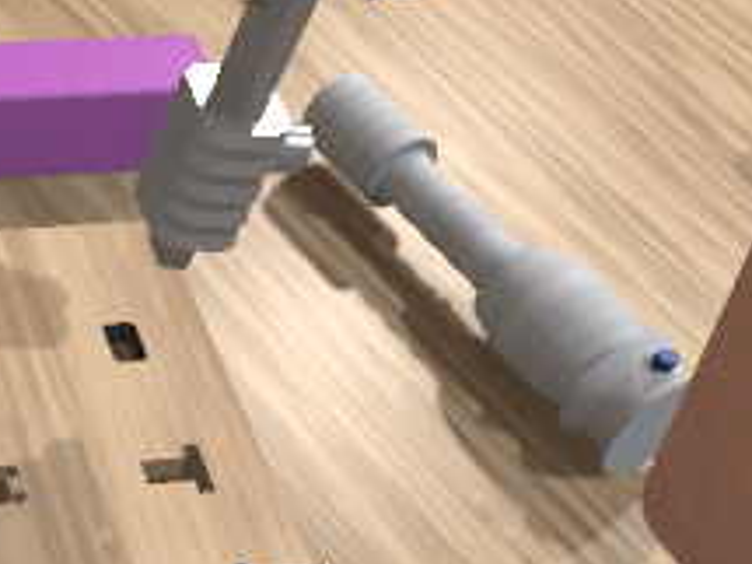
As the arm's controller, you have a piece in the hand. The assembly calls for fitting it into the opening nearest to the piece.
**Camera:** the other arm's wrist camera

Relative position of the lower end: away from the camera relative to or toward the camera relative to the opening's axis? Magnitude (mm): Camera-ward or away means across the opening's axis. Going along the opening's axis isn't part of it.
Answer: Toward, 0.6 mm

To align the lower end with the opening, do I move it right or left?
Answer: Left

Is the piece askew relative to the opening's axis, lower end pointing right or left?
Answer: Left

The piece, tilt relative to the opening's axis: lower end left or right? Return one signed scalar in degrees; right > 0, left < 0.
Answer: -6

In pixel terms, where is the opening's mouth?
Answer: [124, 342]

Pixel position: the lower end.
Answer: [166, 252]

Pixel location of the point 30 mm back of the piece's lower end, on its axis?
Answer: [252, 65]

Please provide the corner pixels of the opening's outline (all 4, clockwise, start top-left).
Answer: [100, 324], [134, 321], [149, 360], [115, 362]

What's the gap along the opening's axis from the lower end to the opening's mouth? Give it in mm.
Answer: 18.4 mm

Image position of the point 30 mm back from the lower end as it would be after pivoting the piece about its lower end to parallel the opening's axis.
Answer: [225, 65]

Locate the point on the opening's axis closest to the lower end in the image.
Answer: [153, 246]

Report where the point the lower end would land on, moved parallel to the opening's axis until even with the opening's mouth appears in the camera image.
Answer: [136, 348]
